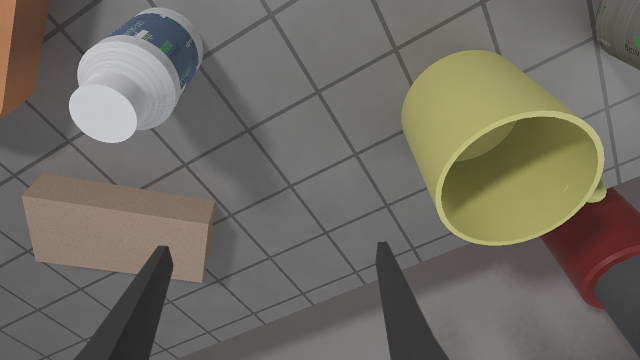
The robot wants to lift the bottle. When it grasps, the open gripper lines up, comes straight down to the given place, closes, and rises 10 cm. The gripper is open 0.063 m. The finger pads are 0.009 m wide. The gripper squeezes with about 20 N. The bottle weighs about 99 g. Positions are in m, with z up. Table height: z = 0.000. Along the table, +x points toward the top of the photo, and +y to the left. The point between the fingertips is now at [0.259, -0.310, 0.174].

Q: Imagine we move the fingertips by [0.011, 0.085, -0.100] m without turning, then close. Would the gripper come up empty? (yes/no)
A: no

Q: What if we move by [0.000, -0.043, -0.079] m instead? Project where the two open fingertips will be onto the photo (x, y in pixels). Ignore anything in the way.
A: [307, 130] and [441, 129]

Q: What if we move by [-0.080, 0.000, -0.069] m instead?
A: [233, 267] and [347, 264]

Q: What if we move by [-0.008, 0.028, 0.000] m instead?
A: [84, 275] and [285, 271]

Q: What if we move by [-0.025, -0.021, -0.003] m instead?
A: [248, 297] and [427, 293]

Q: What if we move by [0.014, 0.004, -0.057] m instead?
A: [191, 128] and [349, 126]

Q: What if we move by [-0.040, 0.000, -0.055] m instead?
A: [219, 230] and [352, 228]

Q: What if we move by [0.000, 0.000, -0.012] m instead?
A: [180, 229] and [371, 226]

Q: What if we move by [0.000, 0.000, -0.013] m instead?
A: [181, 226] and [370, 223]
